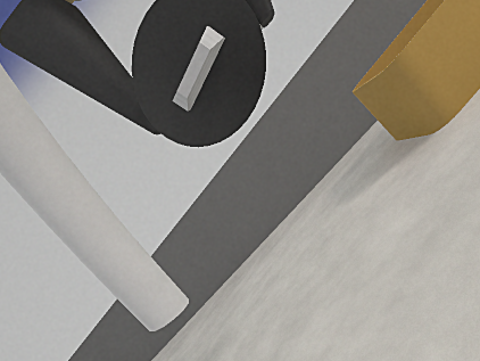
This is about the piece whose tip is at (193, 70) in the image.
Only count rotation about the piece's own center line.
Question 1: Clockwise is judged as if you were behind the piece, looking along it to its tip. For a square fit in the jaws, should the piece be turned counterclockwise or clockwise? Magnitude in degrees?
16° counterclockwise
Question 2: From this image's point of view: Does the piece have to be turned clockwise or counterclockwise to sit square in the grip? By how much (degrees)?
16° clockwise
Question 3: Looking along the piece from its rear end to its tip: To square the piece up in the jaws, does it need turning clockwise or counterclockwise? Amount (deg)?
16° counterclockwise
